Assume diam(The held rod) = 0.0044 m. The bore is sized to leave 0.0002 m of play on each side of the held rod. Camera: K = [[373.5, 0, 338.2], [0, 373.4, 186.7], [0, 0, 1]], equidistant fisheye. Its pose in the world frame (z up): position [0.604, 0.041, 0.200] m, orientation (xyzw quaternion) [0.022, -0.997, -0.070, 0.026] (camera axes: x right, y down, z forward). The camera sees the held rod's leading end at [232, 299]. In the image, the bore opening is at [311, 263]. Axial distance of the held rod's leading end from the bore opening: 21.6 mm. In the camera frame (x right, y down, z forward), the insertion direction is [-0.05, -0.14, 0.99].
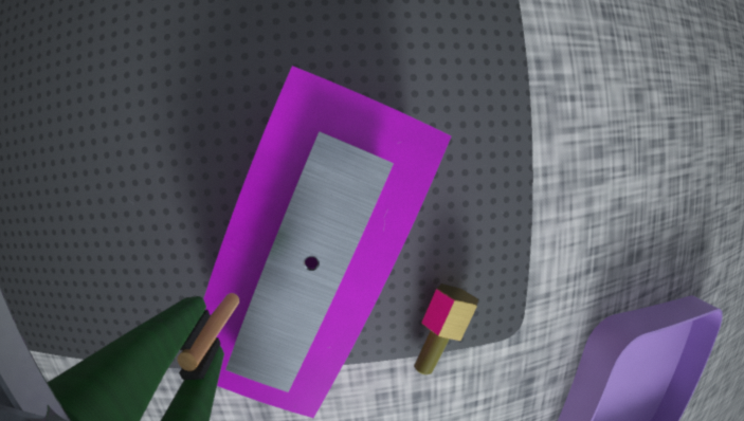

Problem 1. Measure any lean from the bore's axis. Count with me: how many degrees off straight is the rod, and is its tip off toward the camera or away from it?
5 degrees, away from the camera.
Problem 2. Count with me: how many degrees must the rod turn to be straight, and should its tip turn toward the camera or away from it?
5 degrees, toward the camera.
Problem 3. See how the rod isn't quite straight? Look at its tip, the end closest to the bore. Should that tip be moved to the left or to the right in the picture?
Left
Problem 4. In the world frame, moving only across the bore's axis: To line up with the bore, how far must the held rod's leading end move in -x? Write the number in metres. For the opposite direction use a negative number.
0.024
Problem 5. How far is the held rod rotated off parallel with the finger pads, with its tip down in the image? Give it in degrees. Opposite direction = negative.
9
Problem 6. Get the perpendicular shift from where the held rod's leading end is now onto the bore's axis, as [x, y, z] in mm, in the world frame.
[-23.7, -5.6, 0.0]
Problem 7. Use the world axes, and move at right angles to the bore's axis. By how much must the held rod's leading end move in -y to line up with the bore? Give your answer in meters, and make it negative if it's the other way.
0.006
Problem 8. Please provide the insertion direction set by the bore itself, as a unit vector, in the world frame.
[0.00, 0.00, -1.00]
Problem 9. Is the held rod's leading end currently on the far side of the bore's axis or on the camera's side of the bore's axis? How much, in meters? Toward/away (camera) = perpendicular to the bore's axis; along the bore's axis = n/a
Far side, 0.012 m
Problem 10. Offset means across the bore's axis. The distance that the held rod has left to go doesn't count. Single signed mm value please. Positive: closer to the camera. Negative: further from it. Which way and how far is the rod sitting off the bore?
-12
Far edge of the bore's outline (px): [309, 269]
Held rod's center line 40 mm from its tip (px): [187, 361]
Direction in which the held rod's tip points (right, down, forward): [-0.03, -0.04, 1.00]
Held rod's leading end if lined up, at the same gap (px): [309, 287]
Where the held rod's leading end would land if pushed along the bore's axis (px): [245, 274]
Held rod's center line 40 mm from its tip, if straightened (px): [193, 376]
